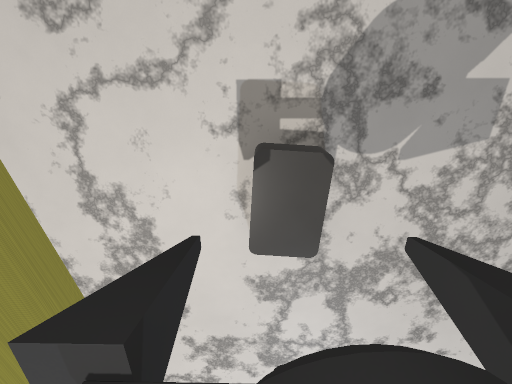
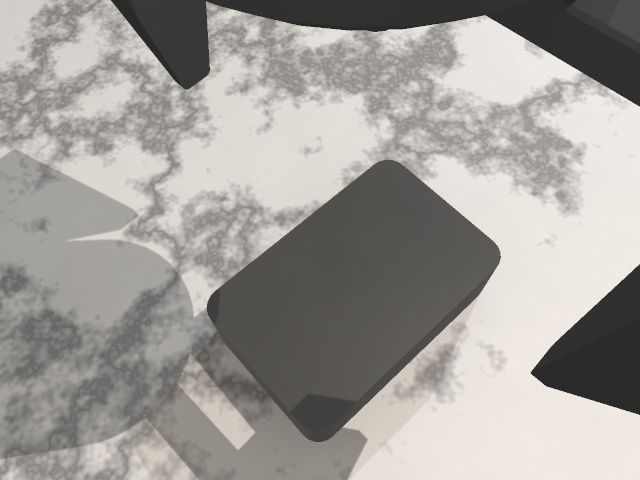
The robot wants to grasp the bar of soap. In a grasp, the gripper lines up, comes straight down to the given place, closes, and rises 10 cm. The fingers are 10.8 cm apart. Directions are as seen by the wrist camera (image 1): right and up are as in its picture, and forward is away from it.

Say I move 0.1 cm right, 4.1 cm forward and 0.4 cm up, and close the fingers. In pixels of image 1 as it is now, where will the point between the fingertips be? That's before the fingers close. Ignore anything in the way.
(292, 223)

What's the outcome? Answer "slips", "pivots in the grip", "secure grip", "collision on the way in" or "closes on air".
closes on air

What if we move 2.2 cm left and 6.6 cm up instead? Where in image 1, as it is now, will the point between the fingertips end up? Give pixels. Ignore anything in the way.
(260, 116)

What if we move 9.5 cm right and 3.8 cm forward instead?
(430, 230)

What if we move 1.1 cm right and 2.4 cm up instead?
(322, 197)

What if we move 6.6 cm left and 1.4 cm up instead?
(178, 216)
